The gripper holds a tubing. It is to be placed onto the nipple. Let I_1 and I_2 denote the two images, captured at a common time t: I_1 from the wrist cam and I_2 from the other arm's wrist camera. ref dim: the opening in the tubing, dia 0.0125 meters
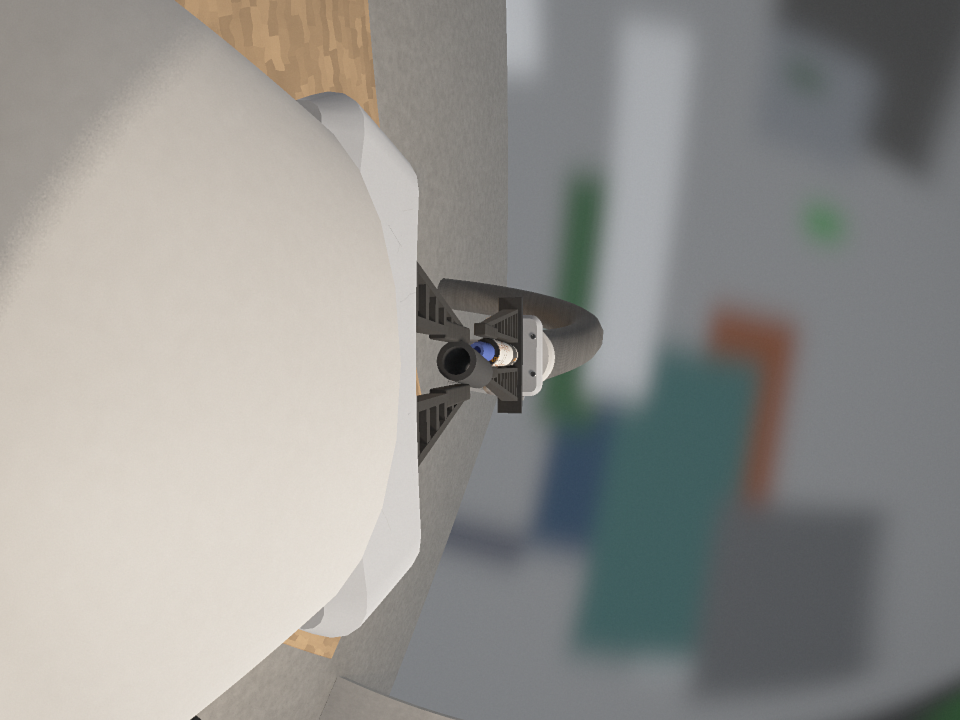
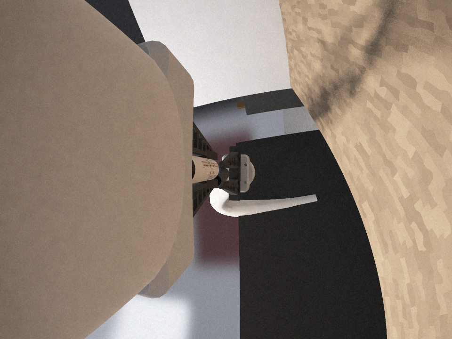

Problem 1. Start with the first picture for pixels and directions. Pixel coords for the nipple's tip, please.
(476, 350)
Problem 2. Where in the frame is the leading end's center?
(477, 372)
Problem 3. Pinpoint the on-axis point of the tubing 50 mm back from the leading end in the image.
(456, 360)
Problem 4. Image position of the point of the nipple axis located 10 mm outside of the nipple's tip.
(471, 350)
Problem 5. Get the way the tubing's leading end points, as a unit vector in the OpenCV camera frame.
[0.17, 0.13, 0.98]
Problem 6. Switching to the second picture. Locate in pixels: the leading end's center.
(215, 180)
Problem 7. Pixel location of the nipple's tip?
(216, 169)
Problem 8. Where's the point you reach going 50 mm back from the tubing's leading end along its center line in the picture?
(222, 173)
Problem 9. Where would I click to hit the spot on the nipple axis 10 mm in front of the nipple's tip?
(218, 169)
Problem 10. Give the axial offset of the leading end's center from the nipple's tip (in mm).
10.4 mm
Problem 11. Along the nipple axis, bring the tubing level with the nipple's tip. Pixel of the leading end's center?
(213, 181)
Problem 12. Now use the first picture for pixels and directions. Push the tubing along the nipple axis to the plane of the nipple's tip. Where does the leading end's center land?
(481, 371)
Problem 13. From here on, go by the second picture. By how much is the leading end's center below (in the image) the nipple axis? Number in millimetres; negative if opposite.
12.3
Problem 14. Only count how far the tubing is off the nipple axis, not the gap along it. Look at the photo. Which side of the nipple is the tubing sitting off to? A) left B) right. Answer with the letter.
A
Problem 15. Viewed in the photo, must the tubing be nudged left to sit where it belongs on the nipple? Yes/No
No
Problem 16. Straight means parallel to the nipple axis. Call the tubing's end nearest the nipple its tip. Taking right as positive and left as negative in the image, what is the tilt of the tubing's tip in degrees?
3.0°
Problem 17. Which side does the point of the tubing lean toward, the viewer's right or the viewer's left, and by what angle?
The viewer's right, 3.0°
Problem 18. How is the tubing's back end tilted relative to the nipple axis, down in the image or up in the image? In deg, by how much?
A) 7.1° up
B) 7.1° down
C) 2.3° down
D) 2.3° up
A
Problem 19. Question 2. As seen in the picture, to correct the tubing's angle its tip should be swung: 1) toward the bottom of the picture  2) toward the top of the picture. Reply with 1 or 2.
2
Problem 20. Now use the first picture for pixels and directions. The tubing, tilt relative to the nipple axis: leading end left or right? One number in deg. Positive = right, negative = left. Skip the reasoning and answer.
-3.1
